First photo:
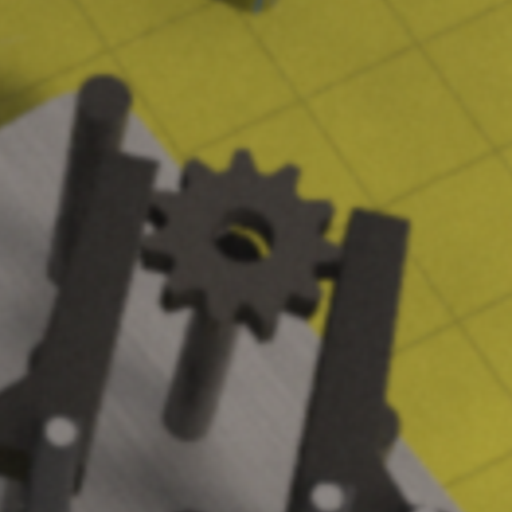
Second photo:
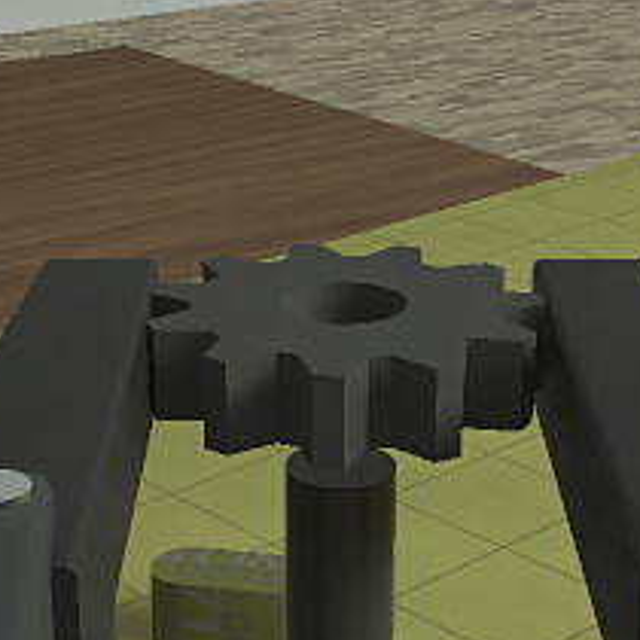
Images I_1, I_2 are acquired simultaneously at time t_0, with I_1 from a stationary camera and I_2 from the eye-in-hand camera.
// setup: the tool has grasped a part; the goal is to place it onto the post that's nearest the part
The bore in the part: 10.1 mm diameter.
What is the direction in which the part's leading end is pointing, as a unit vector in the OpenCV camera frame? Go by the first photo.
[0.00, 0.47, 0.88]

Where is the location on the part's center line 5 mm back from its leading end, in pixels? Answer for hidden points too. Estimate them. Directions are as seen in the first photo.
[241, 242]

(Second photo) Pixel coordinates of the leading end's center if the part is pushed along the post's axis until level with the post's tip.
[343, 488]

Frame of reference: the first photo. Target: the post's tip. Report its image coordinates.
[234, 256]

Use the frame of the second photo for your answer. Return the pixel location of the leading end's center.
[344, 389]

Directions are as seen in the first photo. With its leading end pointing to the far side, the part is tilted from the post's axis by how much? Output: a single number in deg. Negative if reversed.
0

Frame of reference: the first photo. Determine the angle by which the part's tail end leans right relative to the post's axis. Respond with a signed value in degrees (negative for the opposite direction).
0

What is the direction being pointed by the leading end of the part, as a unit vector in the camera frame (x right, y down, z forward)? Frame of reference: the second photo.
[0.00, 0.94, 0.35]

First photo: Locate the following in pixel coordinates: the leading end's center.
[237, 256]

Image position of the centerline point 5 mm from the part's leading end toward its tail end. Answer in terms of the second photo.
[344, 330]

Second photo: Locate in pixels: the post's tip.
[340, 464]

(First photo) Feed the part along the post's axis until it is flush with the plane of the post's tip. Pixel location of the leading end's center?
[229, 281]

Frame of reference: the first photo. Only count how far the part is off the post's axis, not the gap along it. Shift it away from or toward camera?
Away

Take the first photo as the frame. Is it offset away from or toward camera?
Toward

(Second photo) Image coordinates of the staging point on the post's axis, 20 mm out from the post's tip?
[341, 237]

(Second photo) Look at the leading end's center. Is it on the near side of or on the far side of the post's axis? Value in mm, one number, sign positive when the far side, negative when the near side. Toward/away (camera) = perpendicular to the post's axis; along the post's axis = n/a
-5
